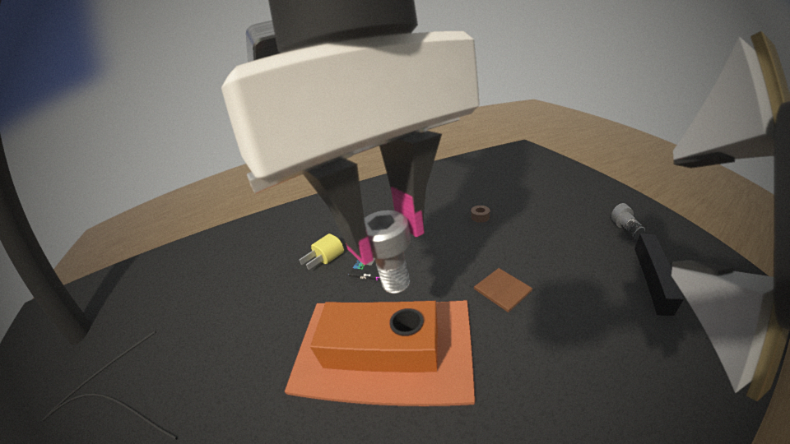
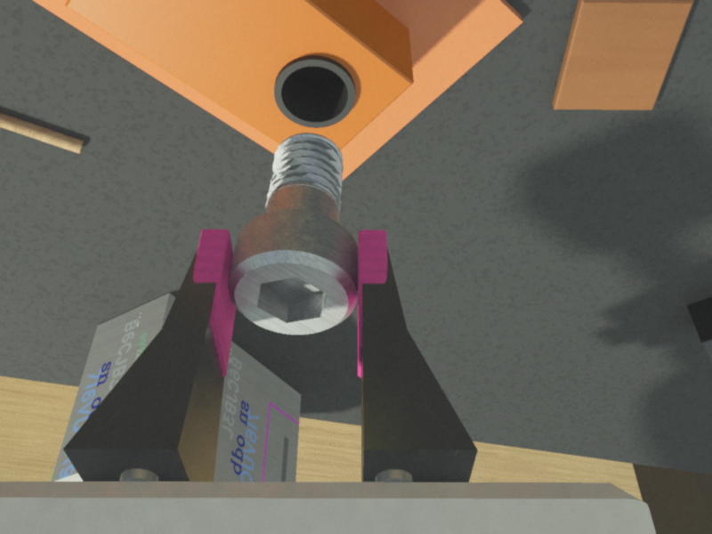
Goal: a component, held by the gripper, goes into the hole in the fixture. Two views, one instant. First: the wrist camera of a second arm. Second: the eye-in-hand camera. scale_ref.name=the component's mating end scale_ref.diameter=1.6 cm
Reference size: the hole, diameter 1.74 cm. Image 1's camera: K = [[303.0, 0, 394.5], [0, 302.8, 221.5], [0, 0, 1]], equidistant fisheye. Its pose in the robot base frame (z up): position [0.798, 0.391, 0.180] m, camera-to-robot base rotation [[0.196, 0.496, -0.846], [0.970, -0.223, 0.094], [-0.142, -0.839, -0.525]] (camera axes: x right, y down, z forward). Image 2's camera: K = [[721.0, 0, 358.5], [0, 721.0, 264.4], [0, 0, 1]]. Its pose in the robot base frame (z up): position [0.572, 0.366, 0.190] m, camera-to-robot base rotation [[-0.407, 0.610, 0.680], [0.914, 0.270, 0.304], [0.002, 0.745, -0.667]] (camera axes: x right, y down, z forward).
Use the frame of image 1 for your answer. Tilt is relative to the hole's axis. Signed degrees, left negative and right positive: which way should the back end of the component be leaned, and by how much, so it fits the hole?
+2°
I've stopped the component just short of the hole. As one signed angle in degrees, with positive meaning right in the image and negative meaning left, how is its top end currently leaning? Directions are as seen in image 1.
-2°
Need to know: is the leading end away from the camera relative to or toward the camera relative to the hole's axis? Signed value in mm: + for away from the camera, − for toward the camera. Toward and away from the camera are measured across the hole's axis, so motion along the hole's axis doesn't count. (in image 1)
3.4
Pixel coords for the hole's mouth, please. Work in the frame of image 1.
(406, 320)
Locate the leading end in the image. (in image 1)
(396, 283)
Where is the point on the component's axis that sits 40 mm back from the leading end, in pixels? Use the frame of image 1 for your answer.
(382, 225)
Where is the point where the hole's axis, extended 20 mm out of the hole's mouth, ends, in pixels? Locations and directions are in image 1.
(402, 299)
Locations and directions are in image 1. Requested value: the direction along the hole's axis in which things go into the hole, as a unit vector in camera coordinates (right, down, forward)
[0.14, 0.84, 0.53]
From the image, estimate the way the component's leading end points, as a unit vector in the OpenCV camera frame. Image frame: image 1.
[0.17, 0.82, 0.54]
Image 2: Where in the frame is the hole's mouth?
(314, 95)
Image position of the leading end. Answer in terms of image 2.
(309, 158)
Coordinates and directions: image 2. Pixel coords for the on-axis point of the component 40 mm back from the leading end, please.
(292, 293)
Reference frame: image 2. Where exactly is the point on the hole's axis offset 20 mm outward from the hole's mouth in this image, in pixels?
(311, 144)
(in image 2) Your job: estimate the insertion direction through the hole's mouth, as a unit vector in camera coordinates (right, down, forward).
[0.00, -0.75, 0.67]
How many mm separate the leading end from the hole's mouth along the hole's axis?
29.9 mm
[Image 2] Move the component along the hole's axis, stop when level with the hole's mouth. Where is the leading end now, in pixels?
(314, 82)
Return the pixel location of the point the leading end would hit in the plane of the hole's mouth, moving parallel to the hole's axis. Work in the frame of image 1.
(403, 317)
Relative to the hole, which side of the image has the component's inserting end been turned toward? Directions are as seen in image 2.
Right
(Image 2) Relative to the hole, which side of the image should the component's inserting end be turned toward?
Left
